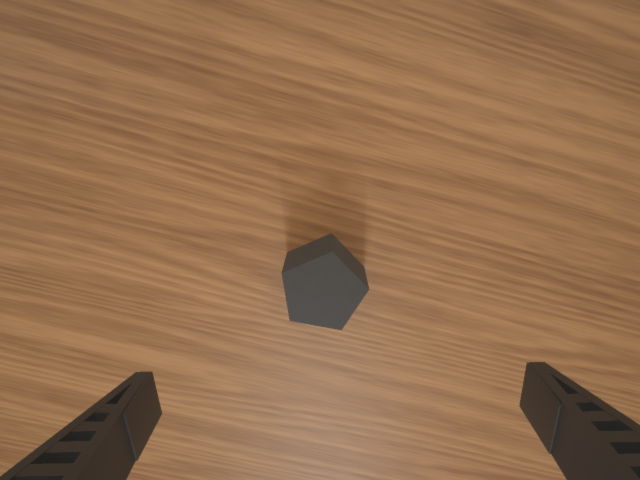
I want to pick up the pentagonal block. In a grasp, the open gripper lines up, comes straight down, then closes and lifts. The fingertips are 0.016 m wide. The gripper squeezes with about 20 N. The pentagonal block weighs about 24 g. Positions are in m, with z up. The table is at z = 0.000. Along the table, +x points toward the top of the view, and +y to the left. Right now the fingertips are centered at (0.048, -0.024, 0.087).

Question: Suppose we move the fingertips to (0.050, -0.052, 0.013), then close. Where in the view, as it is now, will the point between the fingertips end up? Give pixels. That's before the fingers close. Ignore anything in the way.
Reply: (391, 275)

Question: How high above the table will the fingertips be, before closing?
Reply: 0.013 m

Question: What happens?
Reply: It's held firmly, and lifts cleanly.

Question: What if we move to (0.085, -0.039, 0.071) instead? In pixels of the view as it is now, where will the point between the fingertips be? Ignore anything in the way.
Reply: (386, 252)
